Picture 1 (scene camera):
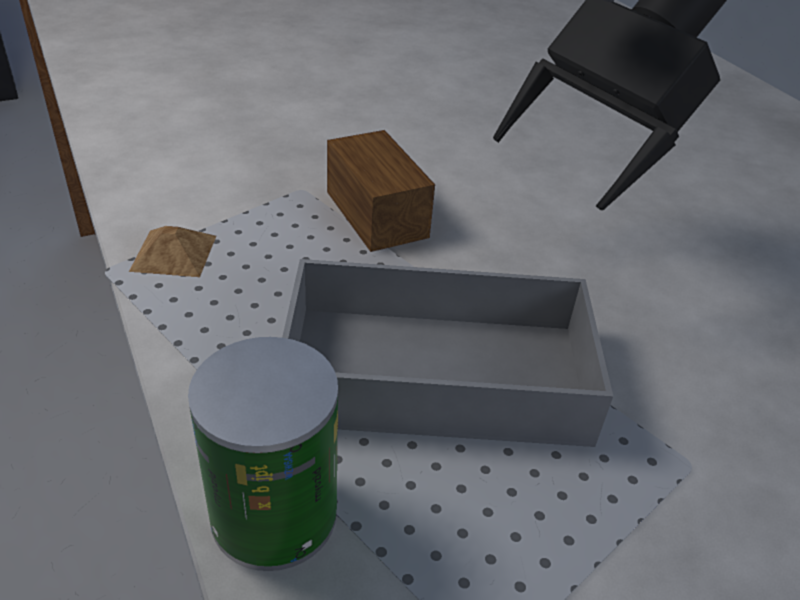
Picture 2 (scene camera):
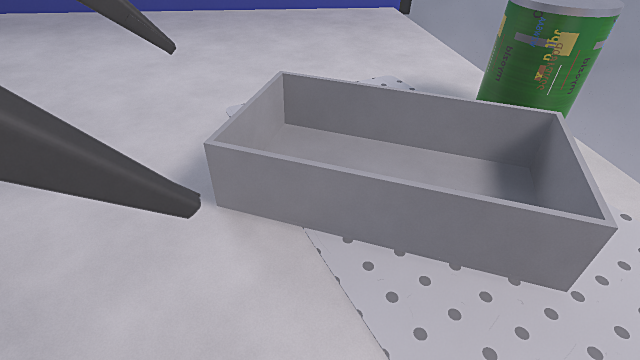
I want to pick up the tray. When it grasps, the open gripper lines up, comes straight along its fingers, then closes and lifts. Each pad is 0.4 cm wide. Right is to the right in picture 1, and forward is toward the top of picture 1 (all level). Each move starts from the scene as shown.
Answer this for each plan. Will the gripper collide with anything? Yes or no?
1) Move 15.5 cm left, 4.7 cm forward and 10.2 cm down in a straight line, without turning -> Yes
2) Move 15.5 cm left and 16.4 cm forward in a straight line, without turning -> No
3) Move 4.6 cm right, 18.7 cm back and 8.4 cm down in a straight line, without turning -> Yes
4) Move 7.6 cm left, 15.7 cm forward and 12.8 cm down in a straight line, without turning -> Yes
